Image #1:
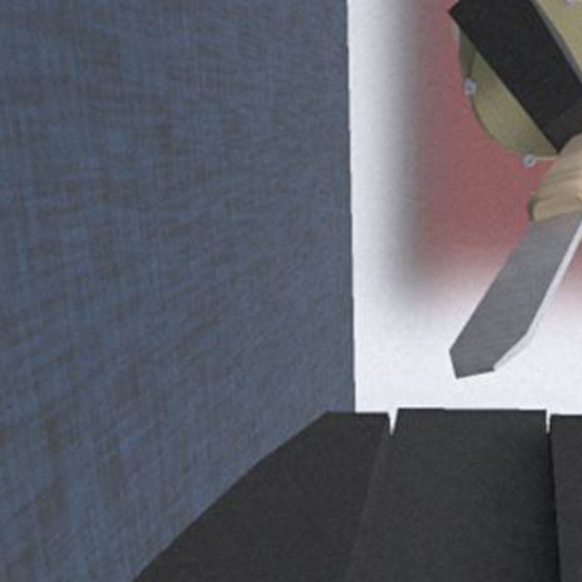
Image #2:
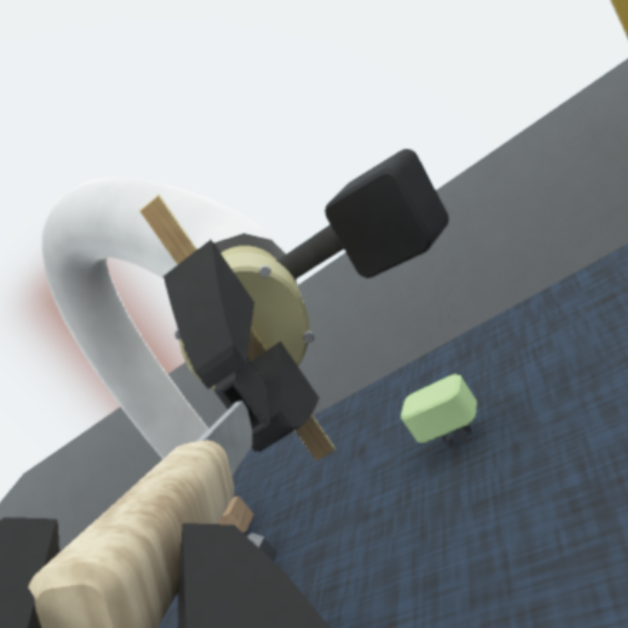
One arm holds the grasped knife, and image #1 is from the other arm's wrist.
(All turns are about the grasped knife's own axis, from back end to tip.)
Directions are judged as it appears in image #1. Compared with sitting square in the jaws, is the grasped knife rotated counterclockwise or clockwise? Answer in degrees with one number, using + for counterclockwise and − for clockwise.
-17

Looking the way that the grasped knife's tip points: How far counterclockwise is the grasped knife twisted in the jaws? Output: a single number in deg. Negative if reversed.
17
